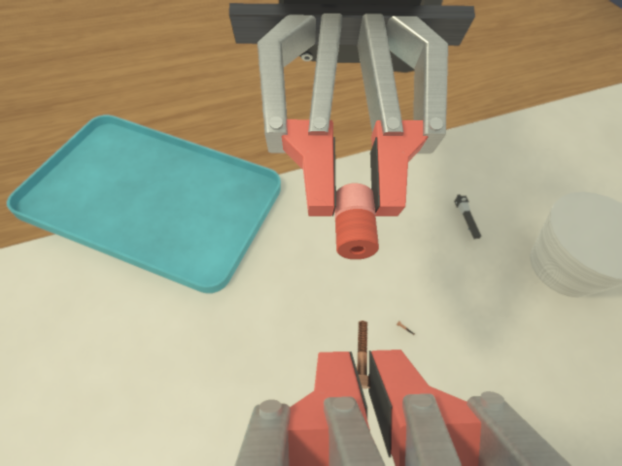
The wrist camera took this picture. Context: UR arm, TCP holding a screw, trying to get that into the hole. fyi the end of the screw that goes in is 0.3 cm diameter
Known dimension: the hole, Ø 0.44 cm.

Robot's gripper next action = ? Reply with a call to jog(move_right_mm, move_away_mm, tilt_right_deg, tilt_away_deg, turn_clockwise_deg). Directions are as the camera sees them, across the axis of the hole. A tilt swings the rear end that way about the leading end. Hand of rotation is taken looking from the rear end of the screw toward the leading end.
jog(0.0, 1.7, 5, 1, 0)
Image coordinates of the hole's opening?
(357, 250)
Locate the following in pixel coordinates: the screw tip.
(363, 322)
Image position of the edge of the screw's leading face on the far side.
(363, 323)
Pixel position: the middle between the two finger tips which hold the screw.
(360, 371)
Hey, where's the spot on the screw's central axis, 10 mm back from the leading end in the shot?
(362, 355)
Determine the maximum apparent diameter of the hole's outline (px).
13
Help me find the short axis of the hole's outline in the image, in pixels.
6
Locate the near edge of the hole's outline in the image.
(357, 247)
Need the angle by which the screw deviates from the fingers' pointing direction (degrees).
48
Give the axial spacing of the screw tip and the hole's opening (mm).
25.5
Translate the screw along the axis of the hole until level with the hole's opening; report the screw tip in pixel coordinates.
(357, 247)
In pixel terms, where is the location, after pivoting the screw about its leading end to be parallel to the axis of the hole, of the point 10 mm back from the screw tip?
(365, 356)
